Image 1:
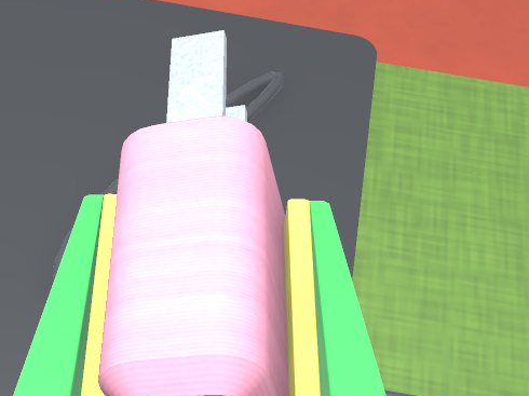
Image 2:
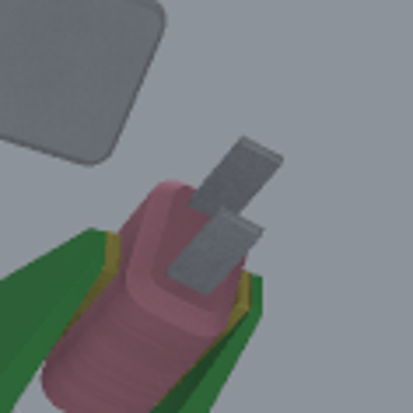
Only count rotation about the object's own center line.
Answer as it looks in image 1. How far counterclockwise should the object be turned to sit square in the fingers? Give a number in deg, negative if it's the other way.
-14
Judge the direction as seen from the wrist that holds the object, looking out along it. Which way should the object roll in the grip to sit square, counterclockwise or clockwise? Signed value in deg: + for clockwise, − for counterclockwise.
+14
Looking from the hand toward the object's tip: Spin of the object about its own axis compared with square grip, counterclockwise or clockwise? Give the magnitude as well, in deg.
Counterclockwise, 14°
